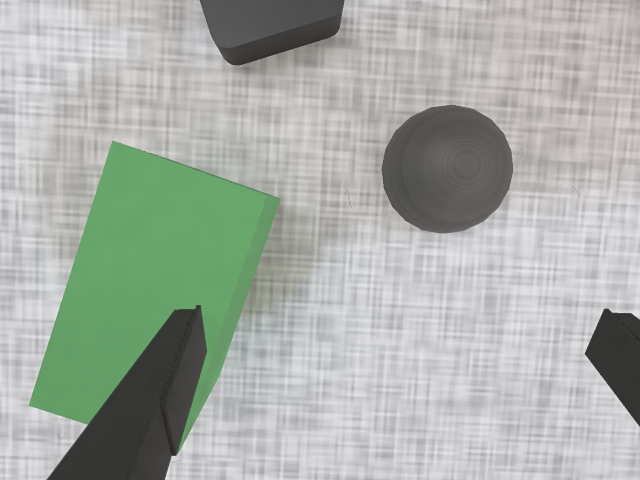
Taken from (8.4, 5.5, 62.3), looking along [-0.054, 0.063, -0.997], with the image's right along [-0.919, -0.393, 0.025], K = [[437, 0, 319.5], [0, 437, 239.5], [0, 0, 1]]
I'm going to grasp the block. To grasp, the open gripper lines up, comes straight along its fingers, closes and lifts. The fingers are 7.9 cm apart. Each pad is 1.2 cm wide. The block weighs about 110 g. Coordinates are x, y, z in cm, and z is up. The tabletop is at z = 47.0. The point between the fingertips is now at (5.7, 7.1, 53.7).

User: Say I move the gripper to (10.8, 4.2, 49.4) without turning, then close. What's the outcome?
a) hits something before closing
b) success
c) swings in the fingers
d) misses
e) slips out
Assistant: e

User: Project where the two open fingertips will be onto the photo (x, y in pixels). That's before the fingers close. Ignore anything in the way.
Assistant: (114, 128) and (386, 134)

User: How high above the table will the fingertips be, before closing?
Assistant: 2.4 cm

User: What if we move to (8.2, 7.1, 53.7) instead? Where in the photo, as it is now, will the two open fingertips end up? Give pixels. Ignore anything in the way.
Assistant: (87, 281) and (485, 285)

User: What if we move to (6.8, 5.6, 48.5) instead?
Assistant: (231, 224) and (479, 227)
